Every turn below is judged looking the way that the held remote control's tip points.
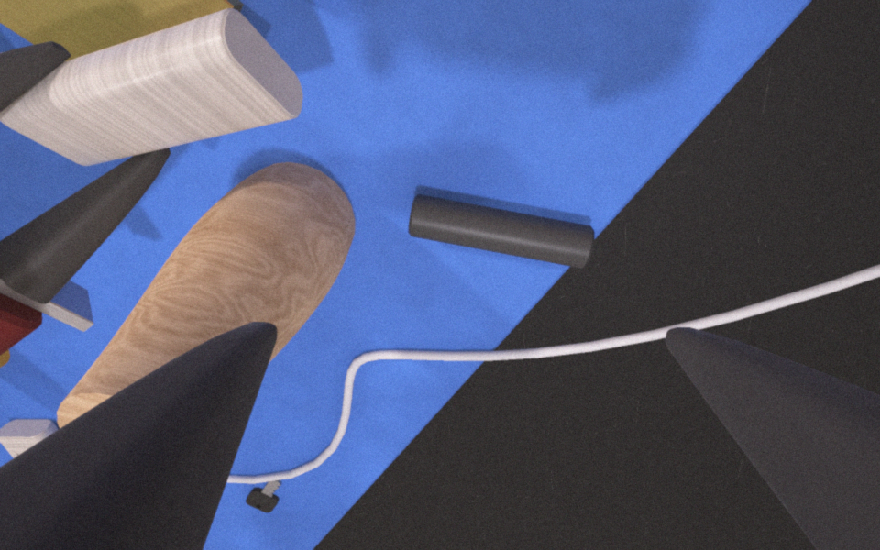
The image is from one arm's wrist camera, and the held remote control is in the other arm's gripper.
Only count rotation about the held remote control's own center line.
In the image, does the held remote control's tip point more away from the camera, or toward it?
toward

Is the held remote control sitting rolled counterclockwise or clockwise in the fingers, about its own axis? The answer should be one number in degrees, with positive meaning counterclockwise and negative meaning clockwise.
-12

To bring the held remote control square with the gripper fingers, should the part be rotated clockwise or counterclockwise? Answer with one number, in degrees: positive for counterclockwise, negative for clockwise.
12
